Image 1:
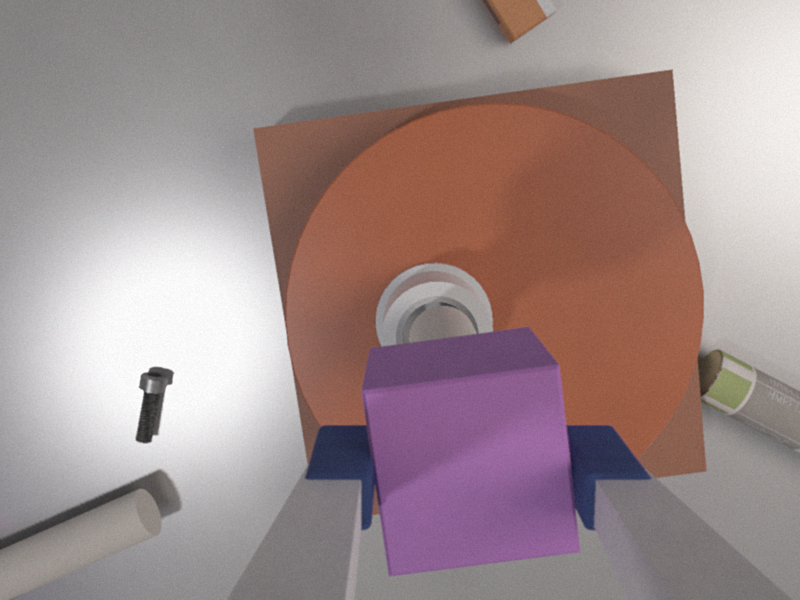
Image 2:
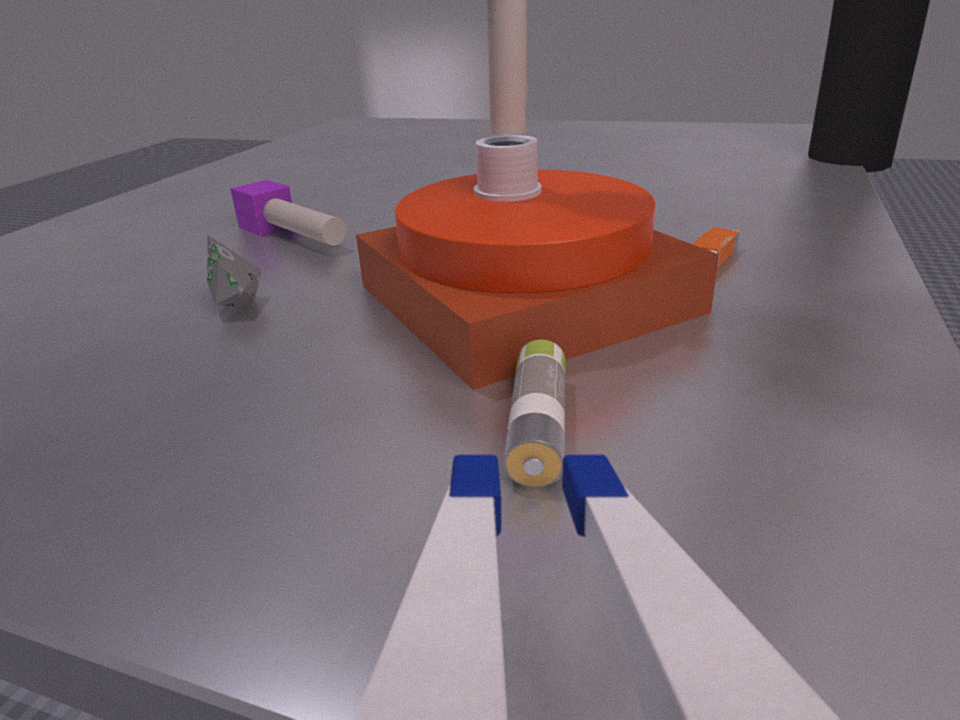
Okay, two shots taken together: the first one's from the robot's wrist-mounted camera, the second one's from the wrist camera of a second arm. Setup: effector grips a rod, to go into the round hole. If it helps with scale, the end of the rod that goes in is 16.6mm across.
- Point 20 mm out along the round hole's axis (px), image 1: (441, 354)
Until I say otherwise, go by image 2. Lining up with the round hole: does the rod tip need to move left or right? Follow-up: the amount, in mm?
Left, 0.9 mm
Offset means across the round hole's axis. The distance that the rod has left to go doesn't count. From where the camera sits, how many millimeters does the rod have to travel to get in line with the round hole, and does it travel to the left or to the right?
0.9 mm, to the left
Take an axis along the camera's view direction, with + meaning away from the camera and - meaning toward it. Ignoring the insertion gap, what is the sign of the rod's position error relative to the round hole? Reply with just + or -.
-
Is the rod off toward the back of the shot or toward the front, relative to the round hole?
Toward the front
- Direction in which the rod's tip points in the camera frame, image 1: [0.01, -0.14, 0.99]
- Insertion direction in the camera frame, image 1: [0.00, -0.16, 0.99]
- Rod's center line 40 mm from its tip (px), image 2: (507, 35)
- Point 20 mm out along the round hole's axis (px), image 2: (505, 95)
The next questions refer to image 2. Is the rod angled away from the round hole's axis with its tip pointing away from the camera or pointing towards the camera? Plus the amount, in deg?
Towards, 1°
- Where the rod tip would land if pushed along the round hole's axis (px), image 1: (441, 335)
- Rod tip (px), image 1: (442, 338)
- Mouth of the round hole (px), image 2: (506, 141)
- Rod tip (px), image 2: (508, 131)
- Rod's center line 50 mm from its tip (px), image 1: (453, 387)
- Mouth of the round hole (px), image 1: (437, 337)
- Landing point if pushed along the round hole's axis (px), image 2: (508, 141)
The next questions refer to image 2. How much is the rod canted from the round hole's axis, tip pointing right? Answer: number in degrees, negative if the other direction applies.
-1
